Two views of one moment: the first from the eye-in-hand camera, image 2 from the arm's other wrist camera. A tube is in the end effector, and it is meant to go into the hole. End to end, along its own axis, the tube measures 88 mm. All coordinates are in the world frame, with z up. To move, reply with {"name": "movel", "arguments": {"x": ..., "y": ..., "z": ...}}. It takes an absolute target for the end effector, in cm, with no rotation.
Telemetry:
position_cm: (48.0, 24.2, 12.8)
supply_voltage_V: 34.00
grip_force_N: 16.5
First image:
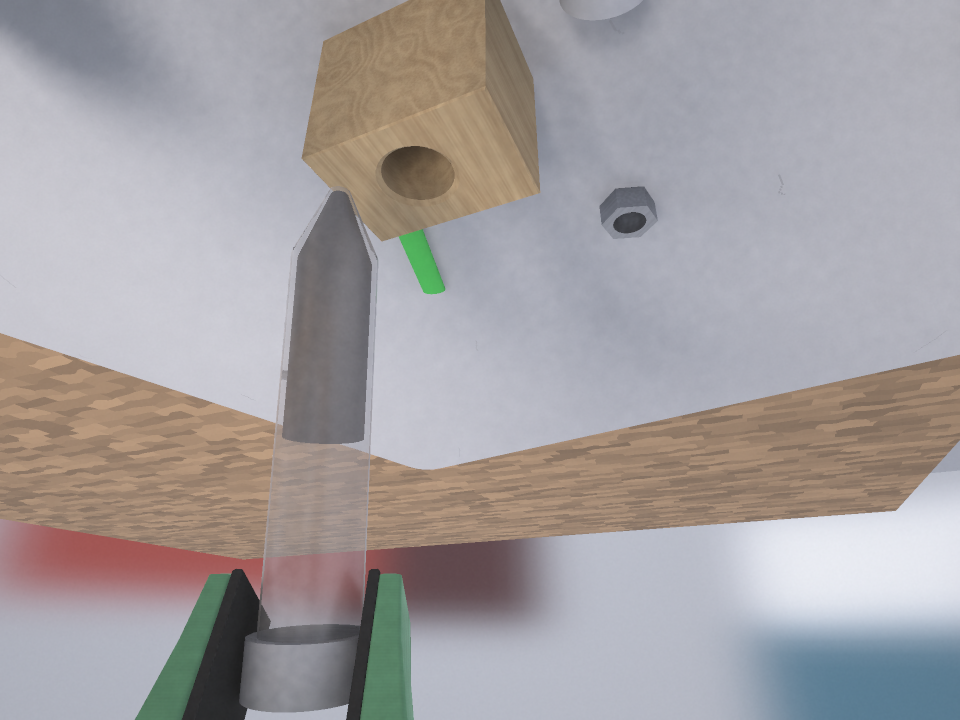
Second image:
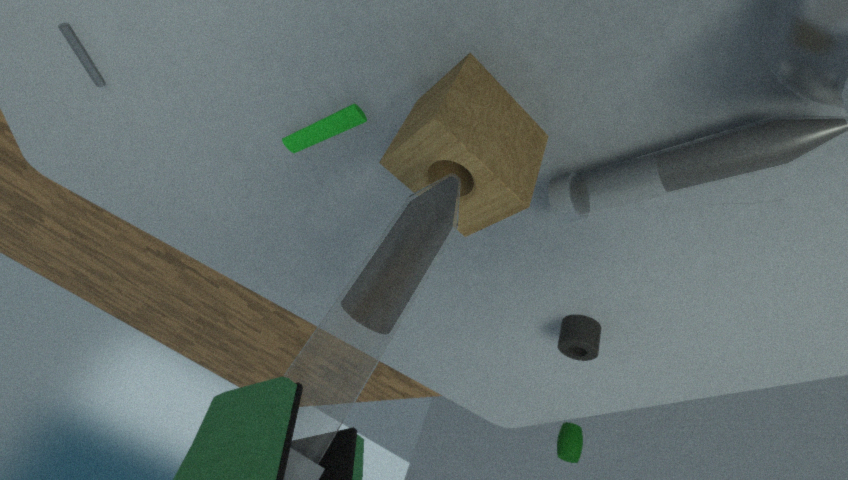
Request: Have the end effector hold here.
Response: {"name": "movel", "arguments": {"x": 48.0, "y": 24.2, "z": 12.8}}
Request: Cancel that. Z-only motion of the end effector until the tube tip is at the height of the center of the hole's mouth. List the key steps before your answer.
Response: Now at (48.0, 24.2, 12.8)
Move by (0.0, 0.0, -1.6)
x: 48.0 + 0.0 = 48.0
y: 24.2 + 0.0 = 24.2
z: 12.8 - 1.6 = 11.2
Final answer: {"name": "movel", "arguments": {"x": 48.0, "y": 24.2, "z": 11.2}}
